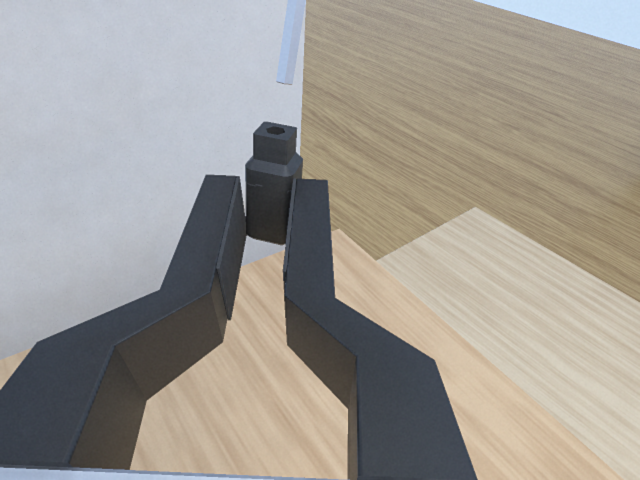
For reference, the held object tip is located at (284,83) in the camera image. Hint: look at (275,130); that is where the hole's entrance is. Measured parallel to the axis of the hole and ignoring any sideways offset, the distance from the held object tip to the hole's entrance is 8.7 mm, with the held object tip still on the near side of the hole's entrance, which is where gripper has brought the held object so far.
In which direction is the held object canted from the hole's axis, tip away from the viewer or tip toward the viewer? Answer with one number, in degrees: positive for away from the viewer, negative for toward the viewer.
-12
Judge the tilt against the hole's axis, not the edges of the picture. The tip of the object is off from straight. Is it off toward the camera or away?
toward
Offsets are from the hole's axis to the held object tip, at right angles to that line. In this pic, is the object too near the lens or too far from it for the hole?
Too far
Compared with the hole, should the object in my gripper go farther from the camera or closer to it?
It should go closer to the camera.
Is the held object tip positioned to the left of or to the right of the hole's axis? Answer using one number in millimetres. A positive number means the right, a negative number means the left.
1.3
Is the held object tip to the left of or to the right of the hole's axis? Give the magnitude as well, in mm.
Right, 1.3 mm
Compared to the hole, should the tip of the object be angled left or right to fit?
Right.
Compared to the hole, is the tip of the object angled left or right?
Left.
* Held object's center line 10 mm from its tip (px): (293,23)
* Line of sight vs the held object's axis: 82 deg
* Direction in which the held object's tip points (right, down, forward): [-0.19, 0.90, 0.39]
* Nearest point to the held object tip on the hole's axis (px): (276,84)
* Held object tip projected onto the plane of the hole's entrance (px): (282,128)
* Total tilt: 14 deg
